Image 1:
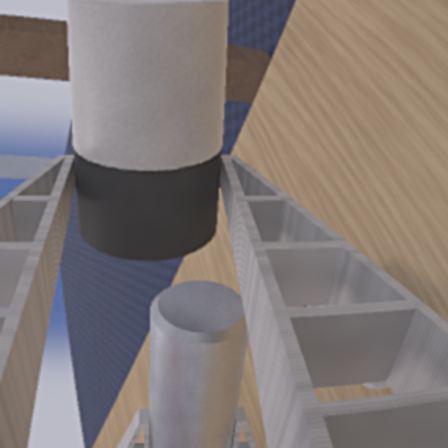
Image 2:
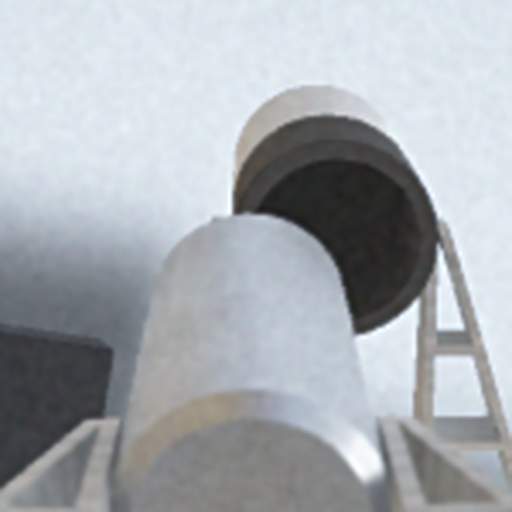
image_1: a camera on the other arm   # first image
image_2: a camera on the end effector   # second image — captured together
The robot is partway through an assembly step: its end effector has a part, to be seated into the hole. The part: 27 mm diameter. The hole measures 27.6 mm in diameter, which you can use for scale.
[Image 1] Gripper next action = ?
Shift the part 14.3 mm to the left and 0.6 mm further from the camera. Then slide it straight in.
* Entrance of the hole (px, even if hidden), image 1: (147, 224)
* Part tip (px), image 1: (201, 304)
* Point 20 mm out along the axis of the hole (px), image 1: (147, 291)
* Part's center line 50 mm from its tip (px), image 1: (191, 425)
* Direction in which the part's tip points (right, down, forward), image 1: [0.00, -0.91, -0.41]
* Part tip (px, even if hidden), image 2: (247, 301)
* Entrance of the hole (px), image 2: (335, 242)
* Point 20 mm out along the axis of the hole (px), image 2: (346, 282)
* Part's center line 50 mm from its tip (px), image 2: (249, 468)
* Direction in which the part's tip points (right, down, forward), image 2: [-0.01, -0.47, 0.88]
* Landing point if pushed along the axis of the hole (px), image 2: (247, 252)
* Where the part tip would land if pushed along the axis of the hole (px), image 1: (206, 227)

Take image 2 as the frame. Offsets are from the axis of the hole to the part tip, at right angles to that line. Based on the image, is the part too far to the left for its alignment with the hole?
Yes
